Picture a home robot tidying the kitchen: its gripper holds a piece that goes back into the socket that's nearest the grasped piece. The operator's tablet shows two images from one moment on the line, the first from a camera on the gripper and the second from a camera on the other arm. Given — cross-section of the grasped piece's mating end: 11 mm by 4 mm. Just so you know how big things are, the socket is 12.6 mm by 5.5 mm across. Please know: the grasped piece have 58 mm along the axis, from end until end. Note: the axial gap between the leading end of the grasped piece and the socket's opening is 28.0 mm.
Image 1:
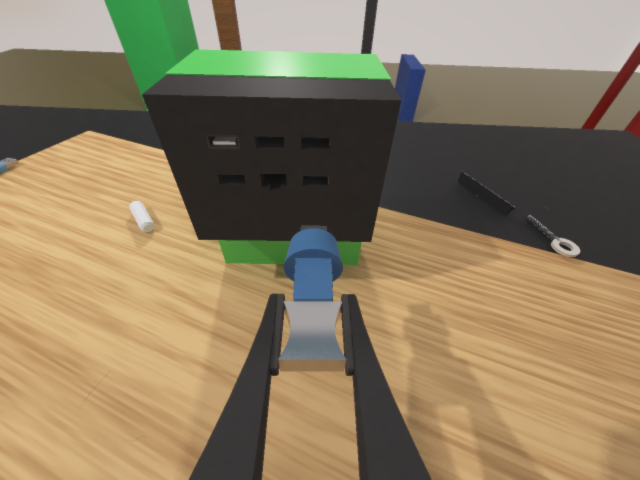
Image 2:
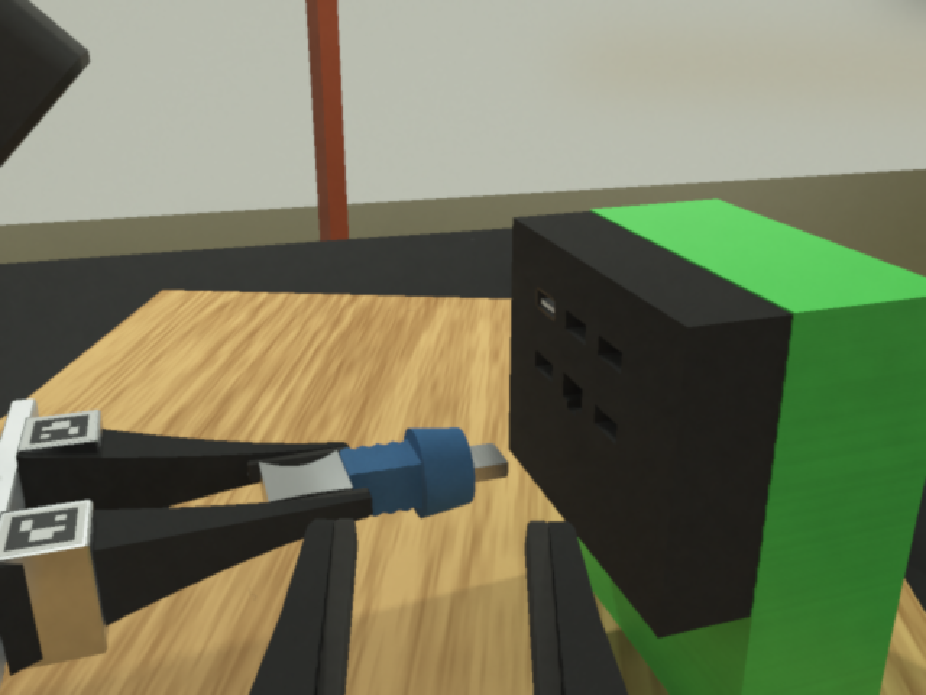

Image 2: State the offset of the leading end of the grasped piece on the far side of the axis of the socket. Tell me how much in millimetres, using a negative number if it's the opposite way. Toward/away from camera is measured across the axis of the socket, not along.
+3
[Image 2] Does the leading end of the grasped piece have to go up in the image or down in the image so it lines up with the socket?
Up
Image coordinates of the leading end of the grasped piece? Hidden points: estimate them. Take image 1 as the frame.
x=313, y=228
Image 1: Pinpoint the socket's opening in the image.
x=315, y=181
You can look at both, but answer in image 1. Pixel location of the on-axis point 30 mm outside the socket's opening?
x=315, y=222
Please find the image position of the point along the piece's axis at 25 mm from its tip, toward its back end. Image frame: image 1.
x=313, y=275
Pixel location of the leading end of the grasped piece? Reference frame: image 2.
x=500, y=459
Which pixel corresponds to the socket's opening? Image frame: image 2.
x=605, y=424
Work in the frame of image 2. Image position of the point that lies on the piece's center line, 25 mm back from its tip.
x=403, y=475
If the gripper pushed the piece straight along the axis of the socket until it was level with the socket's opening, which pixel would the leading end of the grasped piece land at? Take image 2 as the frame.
x=603, y=442
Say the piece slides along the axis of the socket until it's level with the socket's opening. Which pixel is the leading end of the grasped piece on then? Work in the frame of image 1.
x=314, y=190
